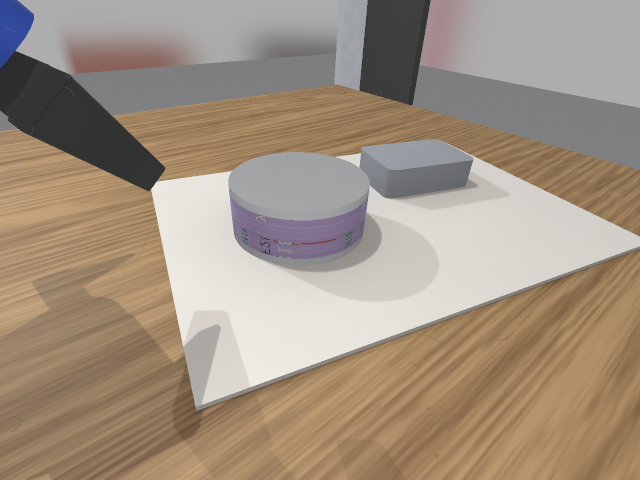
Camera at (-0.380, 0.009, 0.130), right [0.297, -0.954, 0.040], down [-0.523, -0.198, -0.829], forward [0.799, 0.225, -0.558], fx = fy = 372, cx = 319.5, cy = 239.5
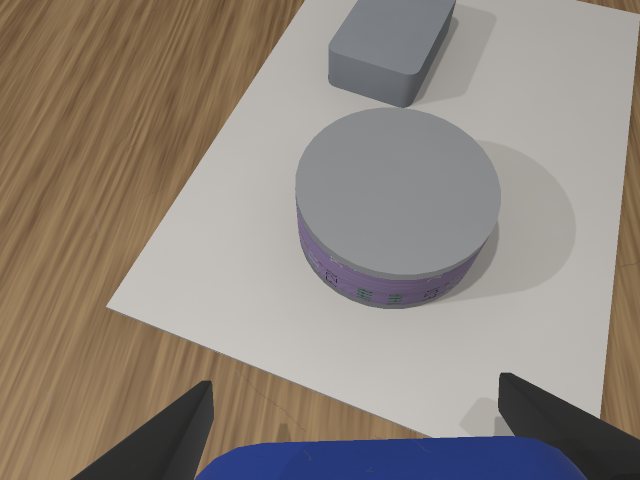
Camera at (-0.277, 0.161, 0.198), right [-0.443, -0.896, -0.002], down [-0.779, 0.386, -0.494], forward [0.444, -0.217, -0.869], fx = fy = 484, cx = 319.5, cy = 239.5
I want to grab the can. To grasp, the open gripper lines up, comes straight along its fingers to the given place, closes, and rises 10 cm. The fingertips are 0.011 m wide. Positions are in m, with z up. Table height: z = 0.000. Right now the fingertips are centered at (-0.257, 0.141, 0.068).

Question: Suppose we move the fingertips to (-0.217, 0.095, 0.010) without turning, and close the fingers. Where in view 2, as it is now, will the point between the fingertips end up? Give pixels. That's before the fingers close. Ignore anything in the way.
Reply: (398, 288)

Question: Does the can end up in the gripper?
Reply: No.

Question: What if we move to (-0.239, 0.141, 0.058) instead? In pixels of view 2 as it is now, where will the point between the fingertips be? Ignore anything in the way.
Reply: (326, 347)
